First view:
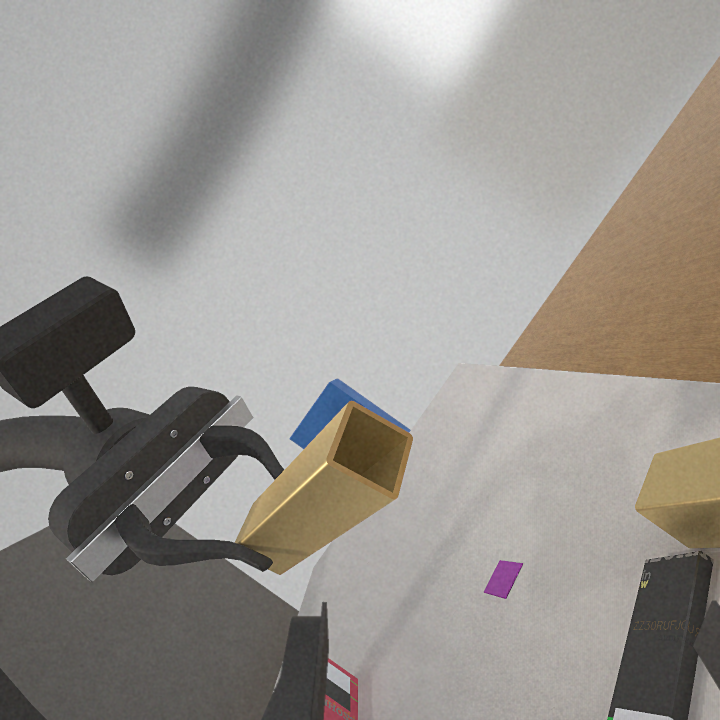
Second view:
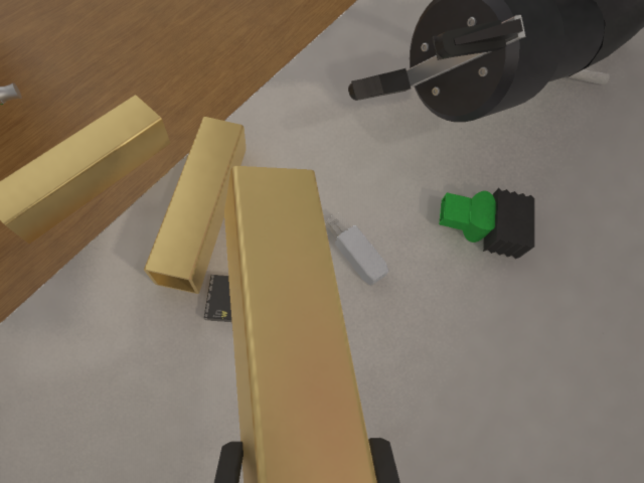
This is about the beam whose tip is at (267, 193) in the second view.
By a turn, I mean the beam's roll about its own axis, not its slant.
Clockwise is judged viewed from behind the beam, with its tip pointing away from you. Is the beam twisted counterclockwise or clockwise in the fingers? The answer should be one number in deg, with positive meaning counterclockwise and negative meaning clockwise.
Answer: -15
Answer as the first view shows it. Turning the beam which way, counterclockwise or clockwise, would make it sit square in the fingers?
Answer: Clockwise
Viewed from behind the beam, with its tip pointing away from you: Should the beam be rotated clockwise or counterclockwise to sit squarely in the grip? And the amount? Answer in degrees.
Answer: 15 deg counterclockwise
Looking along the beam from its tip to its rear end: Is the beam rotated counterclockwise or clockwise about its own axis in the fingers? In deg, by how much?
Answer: 15 deg counterclockwise
